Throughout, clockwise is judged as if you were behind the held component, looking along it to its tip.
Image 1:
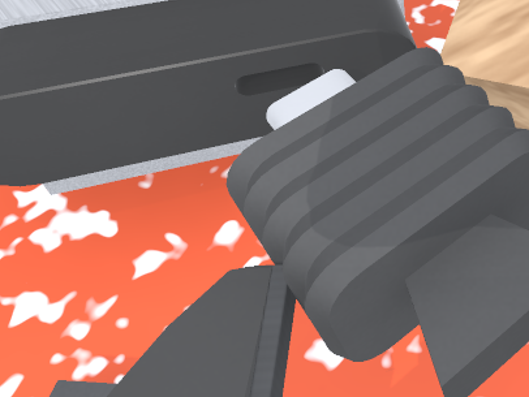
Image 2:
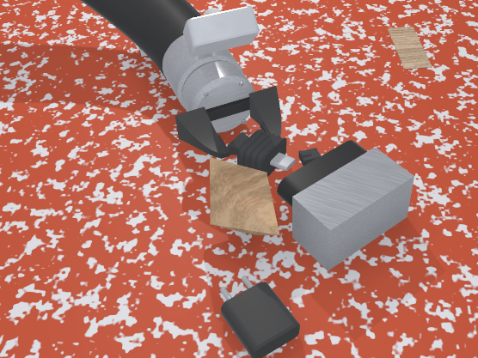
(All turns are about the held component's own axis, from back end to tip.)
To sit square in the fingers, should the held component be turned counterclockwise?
no
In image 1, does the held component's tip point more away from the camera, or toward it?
away
